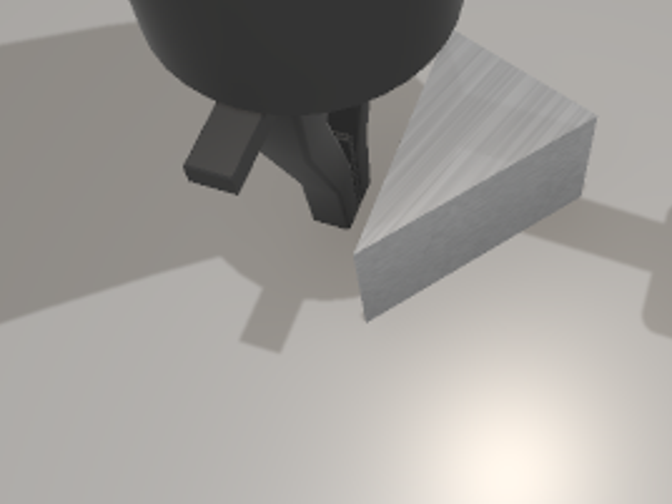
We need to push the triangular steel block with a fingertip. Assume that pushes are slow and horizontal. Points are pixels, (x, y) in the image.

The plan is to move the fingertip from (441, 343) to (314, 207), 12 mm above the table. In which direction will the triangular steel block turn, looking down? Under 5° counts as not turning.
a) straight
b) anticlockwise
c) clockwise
c
